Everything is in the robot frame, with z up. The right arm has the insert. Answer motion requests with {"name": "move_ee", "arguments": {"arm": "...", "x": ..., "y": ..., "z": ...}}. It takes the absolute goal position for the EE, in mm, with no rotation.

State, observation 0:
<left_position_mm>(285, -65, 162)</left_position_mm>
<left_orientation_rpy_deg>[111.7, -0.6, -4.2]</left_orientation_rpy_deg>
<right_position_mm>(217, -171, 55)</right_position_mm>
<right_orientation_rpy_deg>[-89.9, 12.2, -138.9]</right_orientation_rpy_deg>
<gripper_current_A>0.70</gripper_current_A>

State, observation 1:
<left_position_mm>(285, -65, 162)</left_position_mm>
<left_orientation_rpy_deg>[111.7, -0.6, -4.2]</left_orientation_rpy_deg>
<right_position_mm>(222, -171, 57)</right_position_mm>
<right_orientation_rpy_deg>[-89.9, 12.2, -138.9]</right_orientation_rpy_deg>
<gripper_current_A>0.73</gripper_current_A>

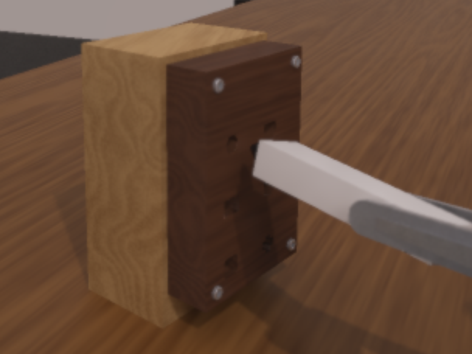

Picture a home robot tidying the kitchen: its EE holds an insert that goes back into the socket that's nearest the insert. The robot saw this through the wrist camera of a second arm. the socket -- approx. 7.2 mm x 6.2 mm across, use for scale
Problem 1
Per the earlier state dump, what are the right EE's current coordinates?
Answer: (222, -171, 57)

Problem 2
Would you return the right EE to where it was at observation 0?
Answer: {"name": "move_ee", "arguments": {"arm": "right", "x": 217, "y": -171, "z": 55}}
